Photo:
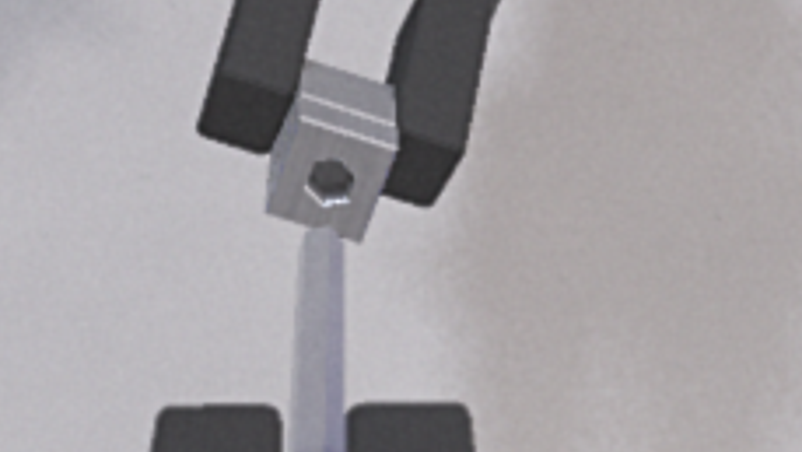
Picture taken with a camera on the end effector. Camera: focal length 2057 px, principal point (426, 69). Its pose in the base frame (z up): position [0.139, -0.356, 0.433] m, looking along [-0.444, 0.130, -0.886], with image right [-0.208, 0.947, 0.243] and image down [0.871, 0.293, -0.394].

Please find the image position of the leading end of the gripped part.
(321, 246)
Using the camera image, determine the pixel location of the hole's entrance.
(330, 181)
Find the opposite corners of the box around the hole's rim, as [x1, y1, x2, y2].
[307, 160, 353, 203]
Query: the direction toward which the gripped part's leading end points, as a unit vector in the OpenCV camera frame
[-0.04, -0.30, 0.95]
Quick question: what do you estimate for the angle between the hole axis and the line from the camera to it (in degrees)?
21°
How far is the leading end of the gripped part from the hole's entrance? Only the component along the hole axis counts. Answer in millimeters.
27.1 mm
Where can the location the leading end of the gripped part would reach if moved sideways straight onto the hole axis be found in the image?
(328, 276)
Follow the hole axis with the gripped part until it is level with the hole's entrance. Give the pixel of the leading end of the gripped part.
(324, 154)
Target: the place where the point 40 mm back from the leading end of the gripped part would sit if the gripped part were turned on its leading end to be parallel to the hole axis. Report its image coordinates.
(316, 433)
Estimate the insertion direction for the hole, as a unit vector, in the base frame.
[-0.68, 0.00, -0.73]
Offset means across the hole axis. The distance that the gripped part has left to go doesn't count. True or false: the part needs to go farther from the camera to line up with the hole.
True
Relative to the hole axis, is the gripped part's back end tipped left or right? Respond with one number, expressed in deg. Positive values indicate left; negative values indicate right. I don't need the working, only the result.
0
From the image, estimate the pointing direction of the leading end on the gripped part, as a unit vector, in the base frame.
[-0.68, 0.00, -0.73]
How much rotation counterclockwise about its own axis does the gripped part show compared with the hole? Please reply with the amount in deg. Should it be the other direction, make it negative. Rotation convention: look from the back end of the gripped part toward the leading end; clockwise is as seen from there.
1
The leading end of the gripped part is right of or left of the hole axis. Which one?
left
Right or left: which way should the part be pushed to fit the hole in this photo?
It should be pushed to the right.
